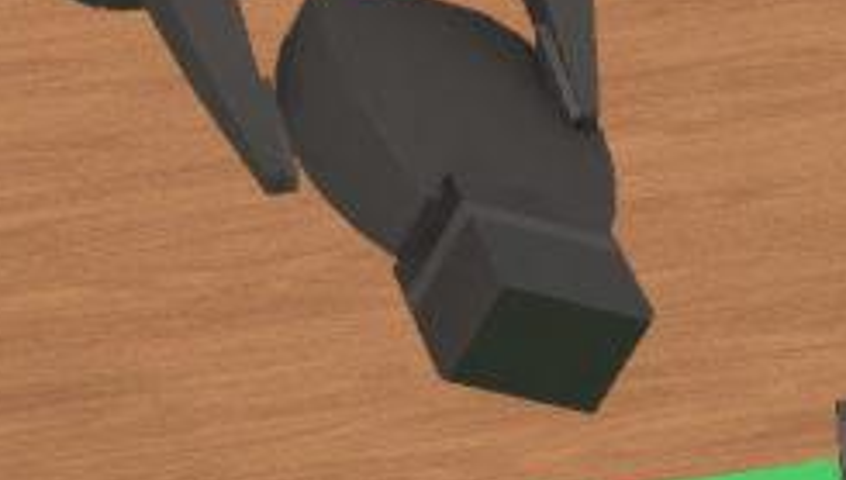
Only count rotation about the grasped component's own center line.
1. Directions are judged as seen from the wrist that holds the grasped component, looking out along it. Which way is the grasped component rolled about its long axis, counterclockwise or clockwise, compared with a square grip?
counterclockwise
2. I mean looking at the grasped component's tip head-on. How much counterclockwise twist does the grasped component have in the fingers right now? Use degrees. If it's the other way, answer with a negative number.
-30
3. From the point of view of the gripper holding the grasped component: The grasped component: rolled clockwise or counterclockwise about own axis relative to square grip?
counterclockwise
